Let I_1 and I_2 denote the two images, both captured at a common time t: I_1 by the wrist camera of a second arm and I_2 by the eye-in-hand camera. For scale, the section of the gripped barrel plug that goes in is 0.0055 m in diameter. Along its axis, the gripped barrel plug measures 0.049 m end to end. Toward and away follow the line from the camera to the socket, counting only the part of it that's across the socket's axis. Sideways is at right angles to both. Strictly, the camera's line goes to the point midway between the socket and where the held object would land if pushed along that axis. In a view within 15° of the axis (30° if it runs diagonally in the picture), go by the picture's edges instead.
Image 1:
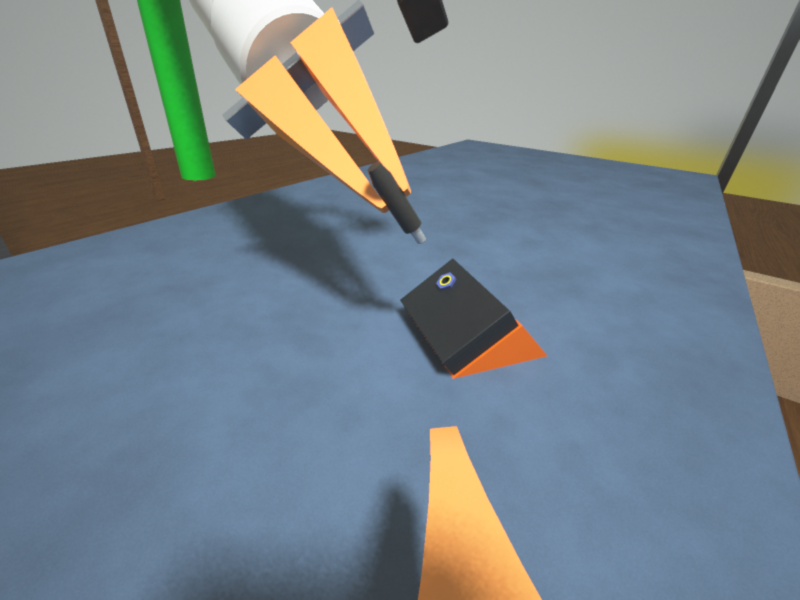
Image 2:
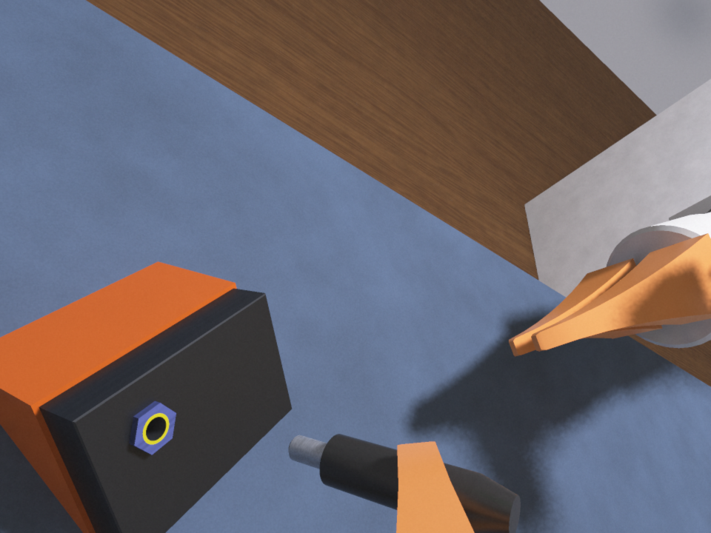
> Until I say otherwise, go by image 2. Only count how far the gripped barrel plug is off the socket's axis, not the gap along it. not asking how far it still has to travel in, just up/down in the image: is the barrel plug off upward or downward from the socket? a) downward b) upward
b
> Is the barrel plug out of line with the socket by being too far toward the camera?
No
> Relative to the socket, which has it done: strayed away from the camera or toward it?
away
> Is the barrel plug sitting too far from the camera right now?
Yes
